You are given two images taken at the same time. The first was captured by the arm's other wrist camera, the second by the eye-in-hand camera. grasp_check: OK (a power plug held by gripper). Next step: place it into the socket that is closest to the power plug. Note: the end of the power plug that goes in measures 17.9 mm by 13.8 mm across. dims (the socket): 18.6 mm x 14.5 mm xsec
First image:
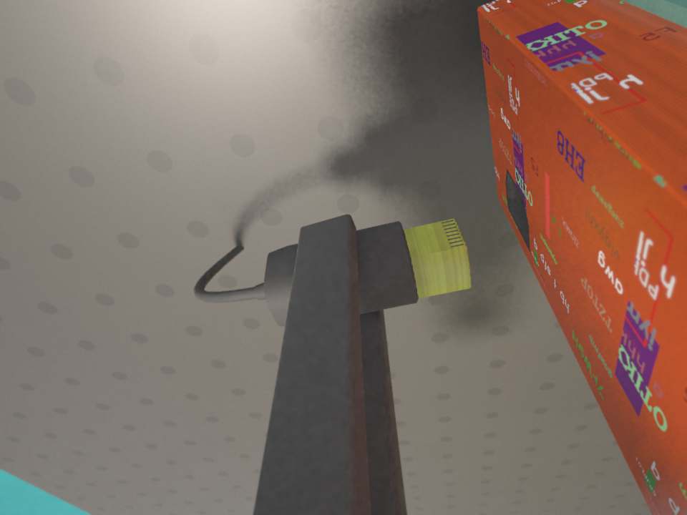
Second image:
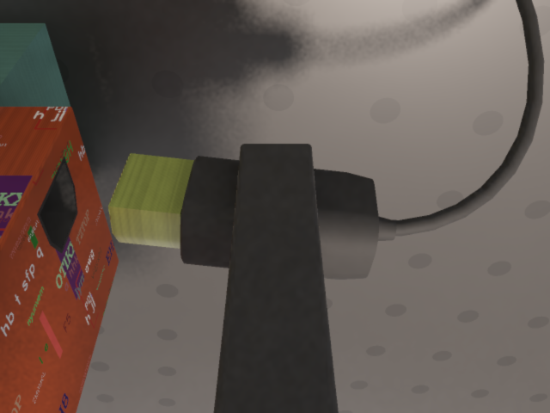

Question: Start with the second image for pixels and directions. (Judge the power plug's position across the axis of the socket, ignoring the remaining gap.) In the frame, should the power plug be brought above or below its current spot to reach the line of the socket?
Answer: Below
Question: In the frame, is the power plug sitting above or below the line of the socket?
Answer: Above
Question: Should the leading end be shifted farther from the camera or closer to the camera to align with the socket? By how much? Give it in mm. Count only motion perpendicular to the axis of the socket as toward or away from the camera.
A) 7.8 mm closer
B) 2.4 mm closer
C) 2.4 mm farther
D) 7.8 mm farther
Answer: D
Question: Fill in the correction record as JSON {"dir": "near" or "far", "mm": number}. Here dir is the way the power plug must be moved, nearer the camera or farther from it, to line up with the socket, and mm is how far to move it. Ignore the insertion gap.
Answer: {"dir": "far", "mm": 7.8}
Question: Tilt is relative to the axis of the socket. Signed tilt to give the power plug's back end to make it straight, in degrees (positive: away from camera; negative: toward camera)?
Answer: -1.8°
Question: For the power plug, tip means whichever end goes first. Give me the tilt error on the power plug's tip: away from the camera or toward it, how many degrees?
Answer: Toward the camera, 1.8°
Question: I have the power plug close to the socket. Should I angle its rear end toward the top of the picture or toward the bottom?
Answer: Top
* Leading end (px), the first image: (461, 249)
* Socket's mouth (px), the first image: (516, 206)
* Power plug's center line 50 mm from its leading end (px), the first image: (295, 284)
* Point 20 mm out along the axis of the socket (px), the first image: (444, 225)
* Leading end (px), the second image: (122, 201)
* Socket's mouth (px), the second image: (61, 209)
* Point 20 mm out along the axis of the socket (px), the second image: (144, 209)
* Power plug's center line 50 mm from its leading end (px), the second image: (340, 224)
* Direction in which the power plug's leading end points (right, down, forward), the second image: [-0.99, -0.11, -0.03]
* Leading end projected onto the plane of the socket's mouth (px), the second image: (47, 201)
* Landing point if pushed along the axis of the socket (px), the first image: (523, 234)
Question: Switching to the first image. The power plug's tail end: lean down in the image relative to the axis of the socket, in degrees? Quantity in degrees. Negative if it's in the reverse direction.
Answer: -2.3
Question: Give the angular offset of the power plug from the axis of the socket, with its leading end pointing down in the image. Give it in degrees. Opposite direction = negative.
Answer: 2.3
